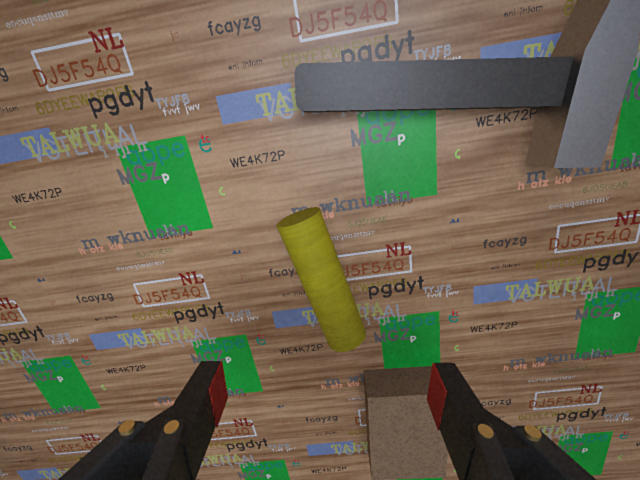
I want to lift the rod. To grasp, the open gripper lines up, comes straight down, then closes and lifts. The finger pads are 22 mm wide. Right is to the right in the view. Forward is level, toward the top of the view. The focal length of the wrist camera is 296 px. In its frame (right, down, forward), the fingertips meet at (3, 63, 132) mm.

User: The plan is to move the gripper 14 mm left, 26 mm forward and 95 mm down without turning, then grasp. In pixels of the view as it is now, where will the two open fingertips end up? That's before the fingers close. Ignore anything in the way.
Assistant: (243, 246) and (370, 246)

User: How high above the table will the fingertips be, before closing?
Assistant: 10 mm

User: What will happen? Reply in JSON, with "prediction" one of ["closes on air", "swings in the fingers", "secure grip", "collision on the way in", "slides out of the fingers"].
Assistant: {"prediction": "secure grip"}

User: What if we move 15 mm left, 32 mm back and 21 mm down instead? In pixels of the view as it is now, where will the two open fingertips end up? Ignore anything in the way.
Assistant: (217, 392) and (382, 394)
